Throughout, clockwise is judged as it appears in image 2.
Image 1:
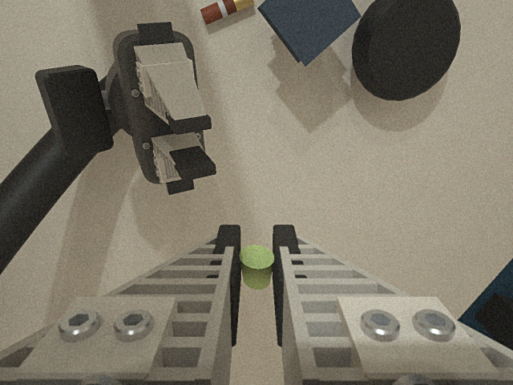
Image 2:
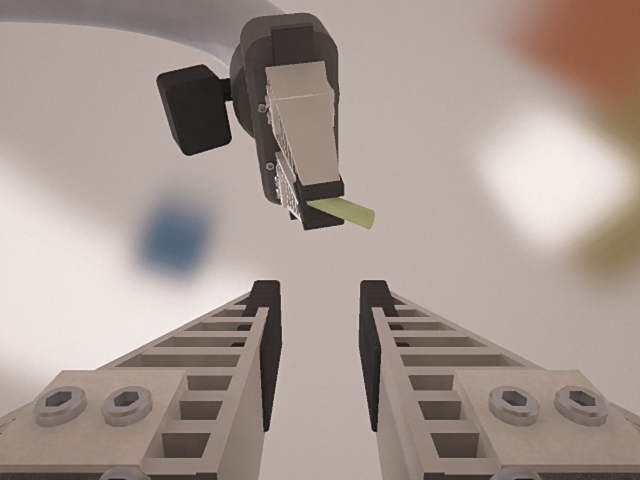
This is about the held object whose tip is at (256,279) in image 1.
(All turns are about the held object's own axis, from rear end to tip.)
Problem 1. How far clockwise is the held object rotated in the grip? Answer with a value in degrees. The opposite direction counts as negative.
-8.5
